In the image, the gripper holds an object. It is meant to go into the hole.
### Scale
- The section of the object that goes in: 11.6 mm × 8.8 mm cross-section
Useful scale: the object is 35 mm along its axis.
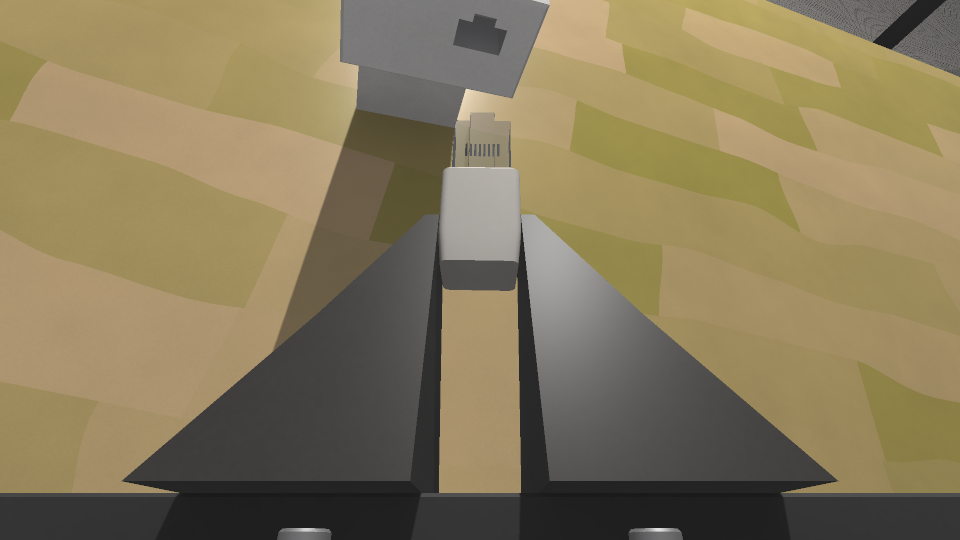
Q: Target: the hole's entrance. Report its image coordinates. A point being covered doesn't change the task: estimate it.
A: (479, 37)
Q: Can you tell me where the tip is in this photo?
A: (482, 131)
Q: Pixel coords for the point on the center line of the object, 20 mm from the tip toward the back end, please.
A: (480, 206)
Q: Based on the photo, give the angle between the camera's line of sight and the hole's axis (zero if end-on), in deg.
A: 34°
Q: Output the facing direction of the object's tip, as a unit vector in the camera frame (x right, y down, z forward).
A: [0.02, -0.88, 0.48]
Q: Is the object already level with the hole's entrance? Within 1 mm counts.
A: no
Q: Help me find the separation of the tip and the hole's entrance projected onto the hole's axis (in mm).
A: 31.6 mm
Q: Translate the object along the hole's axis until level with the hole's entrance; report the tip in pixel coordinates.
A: (480, 40)
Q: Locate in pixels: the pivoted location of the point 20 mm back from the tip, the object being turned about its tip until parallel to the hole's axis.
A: (484, 205)
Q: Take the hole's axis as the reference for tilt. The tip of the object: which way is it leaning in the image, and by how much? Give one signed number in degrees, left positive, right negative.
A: -2°
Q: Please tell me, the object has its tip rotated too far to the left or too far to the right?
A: Too far to the right.
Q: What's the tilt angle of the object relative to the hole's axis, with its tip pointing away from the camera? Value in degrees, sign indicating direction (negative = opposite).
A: -1
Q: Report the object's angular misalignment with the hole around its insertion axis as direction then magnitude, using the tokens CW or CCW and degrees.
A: CCW 15
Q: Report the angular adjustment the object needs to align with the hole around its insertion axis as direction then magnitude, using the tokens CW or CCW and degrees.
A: CW 15
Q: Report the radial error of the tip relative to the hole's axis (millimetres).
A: 0.7 mm
